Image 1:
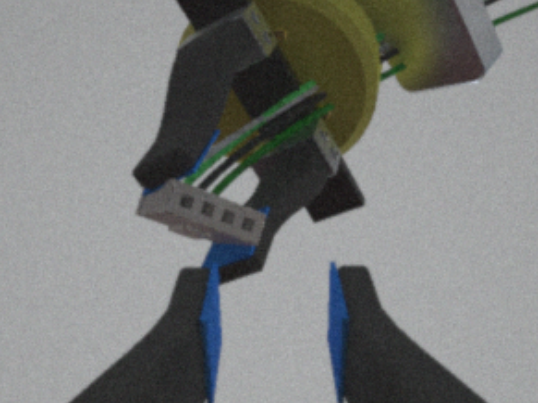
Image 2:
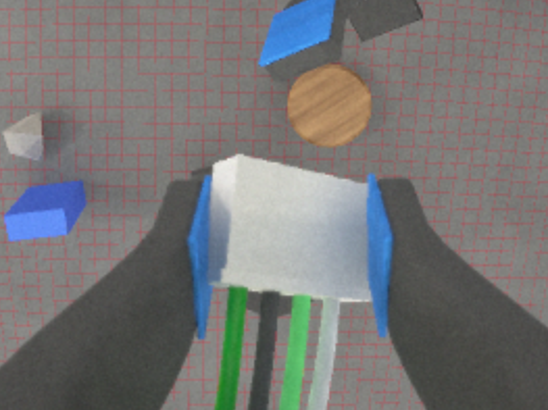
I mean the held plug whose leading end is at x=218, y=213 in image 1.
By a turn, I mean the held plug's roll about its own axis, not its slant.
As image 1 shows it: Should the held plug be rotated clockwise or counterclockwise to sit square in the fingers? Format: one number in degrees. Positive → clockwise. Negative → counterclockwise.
32

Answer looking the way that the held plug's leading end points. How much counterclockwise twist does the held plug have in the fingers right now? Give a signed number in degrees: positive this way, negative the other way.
-32
